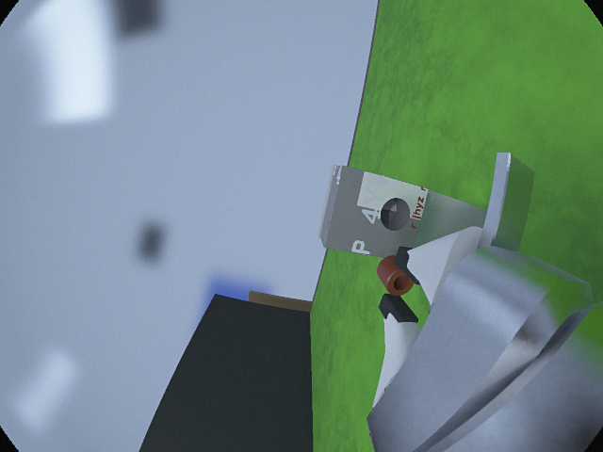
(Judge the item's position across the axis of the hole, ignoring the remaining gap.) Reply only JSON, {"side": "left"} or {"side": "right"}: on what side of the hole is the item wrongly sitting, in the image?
{"side": "left"}
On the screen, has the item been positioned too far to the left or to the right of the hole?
It has been positioned too far to the left.
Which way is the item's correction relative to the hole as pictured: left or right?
Right
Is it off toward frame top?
No
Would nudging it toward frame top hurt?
No
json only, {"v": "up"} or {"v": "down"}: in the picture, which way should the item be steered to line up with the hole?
{"v": "up"}
